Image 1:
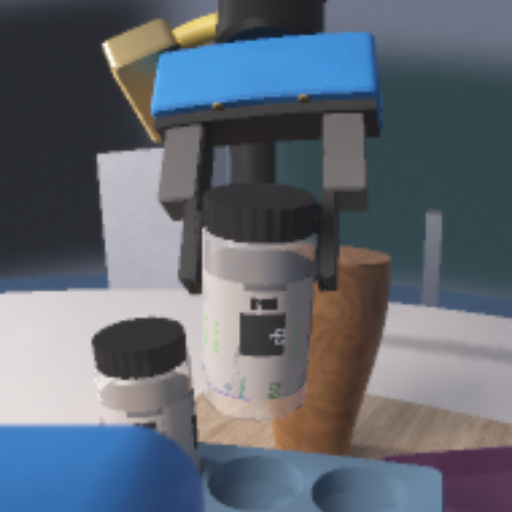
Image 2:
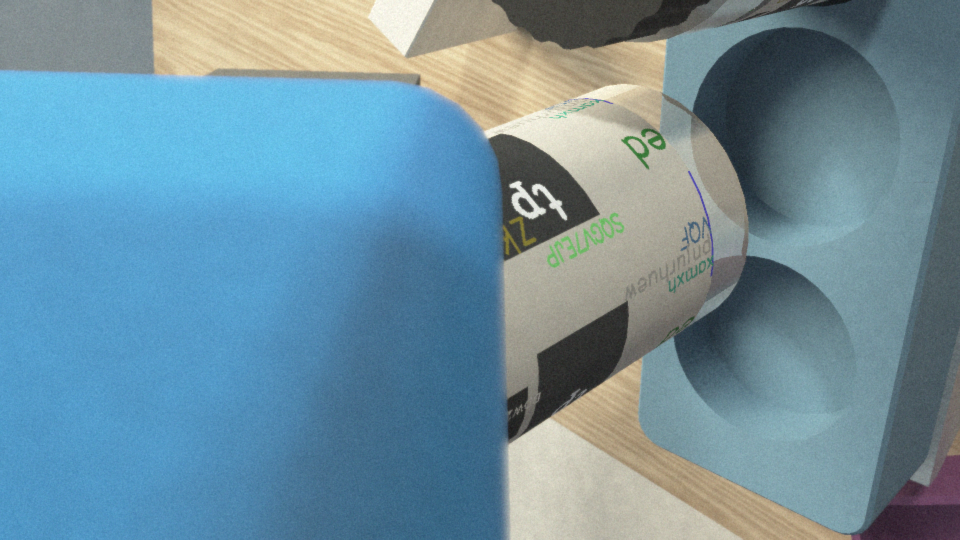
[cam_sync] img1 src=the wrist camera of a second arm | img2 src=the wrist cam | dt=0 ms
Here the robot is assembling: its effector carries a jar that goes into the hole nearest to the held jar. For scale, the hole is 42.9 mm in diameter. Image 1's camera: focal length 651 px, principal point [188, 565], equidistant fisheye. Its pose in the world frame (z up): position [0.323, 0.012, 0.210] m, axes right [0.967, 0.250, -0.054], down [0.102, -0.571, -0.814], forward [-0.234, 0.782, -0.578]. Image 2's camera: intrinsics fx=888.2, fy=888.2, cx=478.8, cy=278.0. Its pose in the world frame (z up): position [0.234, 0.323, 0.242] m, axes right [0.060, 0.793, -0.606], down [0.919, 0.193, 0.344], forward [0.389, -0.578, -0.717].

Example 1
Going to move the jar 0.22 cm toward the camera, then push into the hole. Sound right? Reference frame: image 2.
Not yet. Swing the jar's rear end 2 deg up in the image and 6 deg toward the camera, pivoting on its leading end. Then make that move, and push it straight in.
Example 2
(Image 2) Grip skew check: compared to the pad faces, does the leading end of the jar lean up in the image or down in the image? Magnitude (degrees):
Up, 9 deg
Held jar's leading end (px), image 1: [254, 395]
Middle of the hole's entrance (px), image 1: [255, 481]
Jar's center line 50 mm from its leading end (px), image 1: [258, 282]
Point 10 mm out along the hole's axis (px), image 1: [255, 463]
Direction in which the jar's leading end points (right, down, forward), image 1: [0.03, 0.68, 0.73]
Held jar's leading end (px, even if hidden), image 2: [647, 203]
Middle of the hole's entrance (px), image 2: [786, 140]
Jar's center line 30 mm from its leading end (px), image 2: [516, 269]
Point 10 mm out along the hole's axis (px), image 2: [761, 151]
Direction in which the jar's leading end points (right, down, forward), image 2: [0.74, -0.37, 0.56]
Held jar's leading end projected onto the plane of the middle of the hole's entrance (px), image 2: [777, 145]
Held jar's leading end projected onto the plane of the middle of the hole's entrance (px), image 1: [258, 484]
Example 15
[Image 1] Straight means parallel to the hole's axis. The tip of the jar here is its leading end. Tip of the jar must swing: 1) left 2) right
2
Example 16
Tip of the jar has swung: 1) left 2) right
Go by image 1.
1
